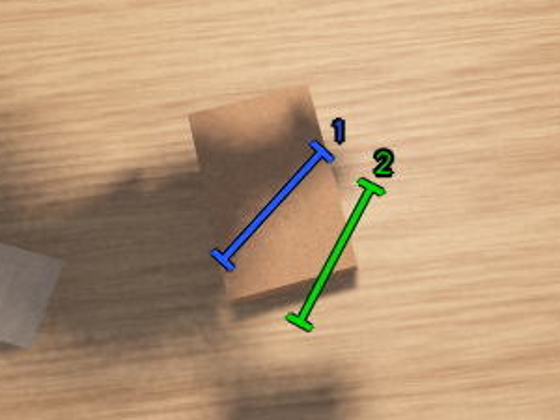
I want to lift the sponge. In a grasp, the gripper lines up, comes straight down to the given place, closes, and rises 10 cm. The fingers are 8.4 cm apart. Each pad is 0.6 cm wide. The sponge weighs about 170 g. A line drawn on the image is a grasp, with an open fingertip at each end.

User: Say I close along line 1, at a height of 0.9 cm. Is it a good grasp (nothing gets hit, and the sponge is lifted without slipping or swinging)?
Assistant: No
